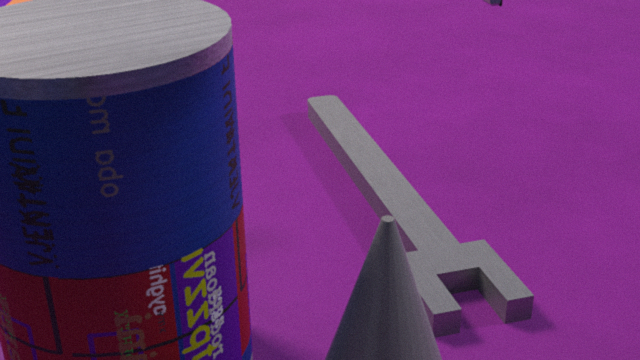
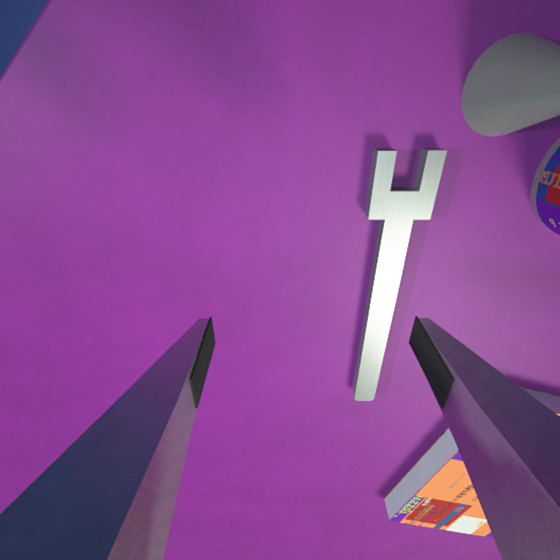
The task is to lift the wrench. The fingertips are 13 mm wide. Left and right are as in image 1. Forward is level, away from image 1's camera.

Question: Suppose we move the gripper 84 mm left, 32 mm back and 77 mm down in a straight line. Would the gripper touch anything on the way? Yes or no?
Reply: Yes
